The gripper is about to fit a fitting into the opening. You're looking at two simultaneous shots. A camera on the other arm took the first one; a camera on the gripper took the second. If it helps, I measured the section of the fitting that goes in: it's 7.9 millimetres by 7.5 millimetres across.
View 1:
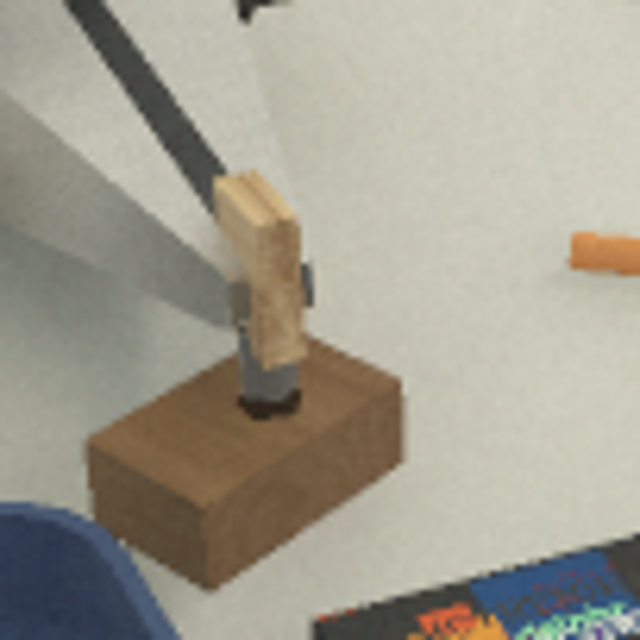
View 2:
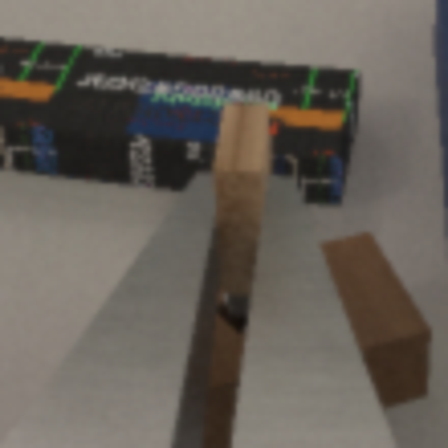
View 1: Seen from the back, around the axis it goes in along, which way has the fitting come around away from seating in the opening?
Clockwise

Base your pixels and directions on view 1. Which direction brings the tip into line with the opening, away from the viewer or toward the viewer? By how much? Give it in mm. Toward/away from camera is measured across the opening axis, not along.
Toward, 0.2 mm

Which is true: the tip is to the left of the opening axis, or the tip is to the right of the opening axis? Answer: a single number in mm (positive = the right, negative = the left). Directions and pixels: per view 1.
-0.2
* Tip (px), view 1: (267, 386)
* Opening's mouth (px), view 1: (270, 401)
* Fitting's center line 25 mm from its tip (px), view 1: (256, 217)
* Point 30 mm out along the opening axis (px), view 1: (257, 199)
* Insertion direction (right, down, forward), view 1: [0.01, 0.86, 0.51]
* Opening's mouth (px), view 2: (249, 309)
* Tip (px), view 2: (249, 299)
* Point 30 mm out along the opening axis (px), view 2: (241, 136)
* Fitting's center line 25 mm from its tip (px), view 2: (242, 154)
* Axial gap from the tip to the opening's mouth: 2.3 mm
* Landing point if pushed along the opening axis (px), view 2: (250, 311)
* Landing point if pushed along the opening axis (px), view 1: (268, 400)

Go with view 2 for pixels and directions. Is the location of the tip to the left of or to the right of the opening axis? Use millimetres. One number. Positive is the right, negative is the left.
+0.1
